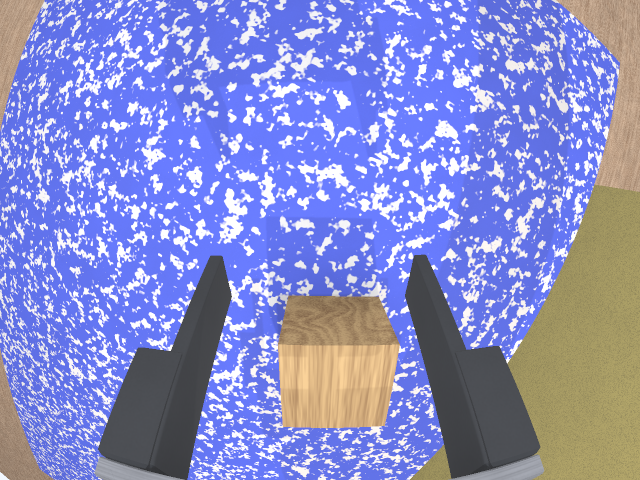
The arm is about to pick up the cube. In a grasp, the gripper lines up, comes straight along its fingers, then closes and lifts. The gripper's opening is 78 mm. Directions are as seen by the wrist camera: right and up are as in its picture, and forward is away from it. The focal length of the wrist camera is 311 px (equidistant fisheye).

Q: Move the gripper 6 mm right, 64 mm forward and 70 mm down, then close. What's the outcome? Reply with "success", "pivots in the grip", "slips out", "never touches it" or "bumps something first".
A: success

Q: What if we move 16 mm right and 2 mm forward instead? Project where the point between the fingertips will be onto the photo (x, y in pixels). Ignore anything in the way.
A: (355, 275)

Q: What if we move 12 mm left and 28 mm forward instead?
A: (294, 269)

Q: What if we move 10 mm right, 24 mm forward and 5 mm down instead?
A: (338, 280)

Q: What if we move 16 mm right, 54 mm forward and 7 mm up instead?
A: (346, 253)

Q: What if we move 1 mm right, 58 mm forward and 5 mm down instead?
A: (320, 273)

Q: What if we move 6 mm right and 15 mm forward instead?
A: (331, 272)

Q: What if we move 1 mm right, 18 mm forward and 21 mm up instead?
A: (320, 227)

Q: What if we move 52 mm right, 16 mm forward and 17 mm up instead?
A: (425, 237)
